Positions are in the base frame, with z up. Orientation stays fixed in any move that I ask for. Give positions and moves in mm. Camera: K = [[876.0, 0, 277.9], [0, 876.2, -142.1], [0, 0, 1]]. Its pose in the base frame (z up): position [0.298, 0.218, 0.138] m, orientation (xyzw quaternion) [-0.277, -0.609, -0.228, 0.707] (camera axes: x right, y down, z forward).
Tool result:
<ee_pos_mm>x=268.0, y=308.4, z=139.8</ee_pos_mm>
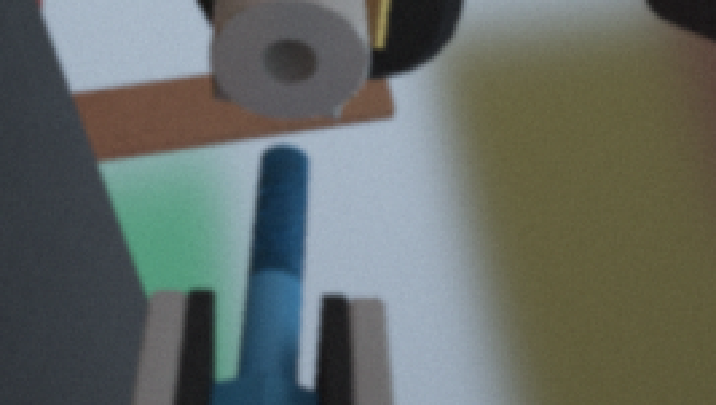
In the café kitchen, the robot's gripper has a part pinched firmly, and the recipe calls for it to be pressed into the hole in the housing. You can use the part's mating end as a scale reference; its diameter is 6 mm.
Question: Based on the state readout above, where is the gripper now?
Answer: x=268.0, y=308.4, z=139.8
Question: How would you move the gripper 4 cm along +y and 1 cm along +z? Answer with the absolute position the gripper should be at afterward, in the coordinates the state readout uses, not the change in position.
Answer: x=268.0, y=348.4, z=149.8
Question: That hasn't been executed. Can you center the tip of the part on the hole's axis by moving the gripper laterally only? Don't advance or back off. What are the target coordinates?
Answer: x=267.0, y=304.0, z=140.3
